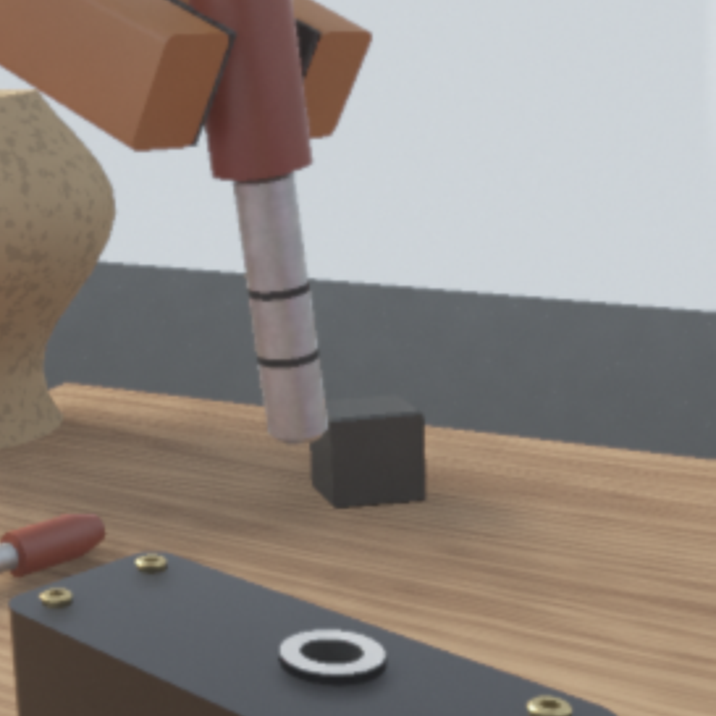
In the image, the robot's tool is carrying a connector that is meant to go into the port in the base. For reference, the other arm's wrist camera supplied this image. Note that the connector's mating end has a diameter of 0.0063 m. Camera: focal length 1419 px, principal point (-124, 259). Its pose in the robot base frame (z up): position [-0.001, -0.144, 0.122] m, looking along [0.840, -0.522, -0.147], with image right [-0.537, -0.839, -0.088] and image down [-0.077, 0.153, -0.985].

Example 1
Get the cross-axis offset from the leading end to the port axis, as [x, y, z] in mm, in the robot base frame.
[-2.6, -0.7, 0.0]

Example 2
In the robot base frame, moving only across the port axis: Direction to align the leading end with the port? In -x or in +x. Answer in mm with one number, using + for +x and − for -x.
-3

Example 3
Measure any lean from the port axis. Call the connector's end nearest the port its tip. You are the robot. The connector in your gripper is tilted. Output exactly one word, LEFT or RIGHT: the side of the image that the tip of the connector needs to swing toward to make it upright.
LEFT

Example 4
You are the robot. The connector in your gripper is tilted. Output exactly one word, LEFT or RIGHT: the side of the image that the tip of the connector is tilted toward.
RIGHT

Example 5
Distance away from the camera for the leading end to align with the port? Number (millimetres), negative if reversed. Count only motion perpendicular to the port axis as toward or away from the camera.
-1

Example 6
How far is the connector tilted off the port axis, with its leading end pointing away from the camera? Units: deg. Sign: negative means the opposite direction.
4.8

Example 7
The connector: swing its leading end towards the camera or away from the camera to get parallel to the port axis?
towards

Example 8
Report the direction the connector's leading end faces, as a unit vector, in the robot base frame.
[-0.01, -0.12, -0.99]
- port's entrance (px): (331, 651)
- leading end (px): (299, 436)
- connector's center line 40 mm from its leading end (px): (248, 74)
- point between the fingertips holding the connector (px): (257, 89)
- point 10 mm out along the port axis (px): (327, 565)
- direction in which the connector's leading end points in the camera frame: [0.19, 0.96, 0.20]
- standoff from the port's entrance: 24 mm
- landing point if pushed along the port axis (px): (308, 646)
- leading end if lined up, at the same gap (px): (322, 439)
